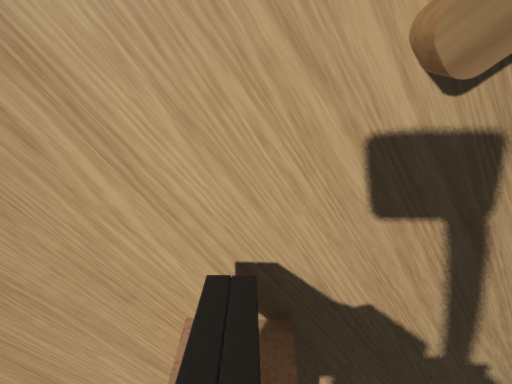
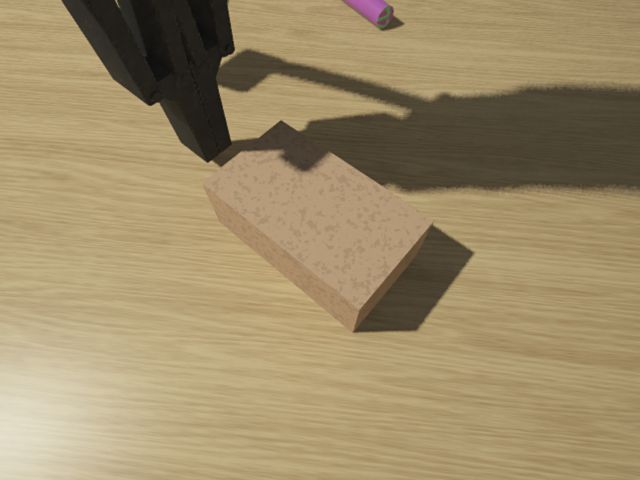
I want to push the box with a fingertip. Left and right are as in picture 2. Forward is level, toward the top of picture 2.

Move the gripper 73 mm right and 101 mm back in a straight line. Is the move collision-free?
No
